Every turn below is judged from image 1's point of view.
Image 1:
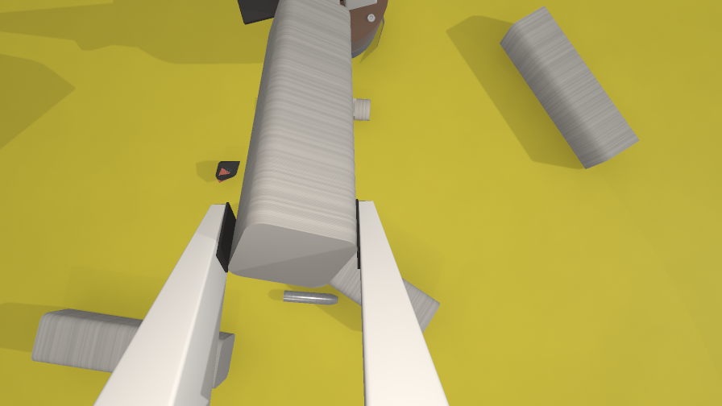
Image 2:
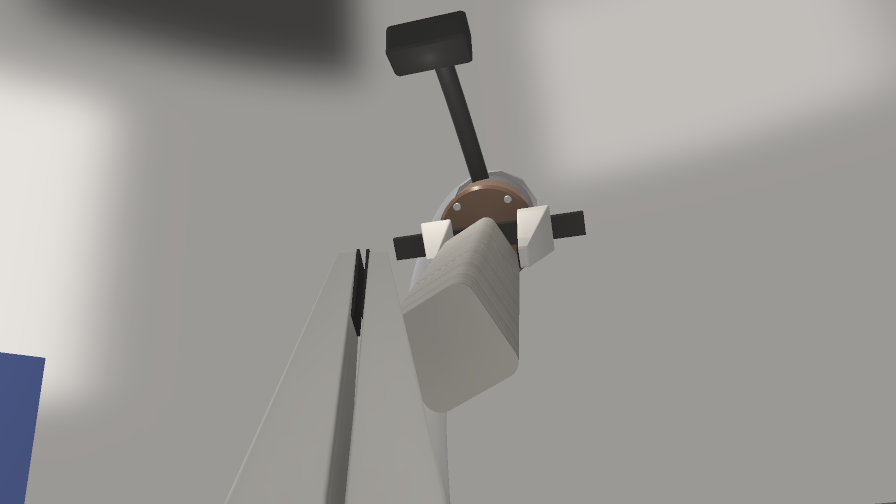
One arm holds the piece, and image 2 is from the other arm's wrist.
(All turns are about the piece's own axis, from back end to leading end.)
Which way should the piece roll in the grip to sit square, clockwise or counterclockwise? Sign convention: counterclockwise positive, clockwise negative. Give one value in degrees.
25
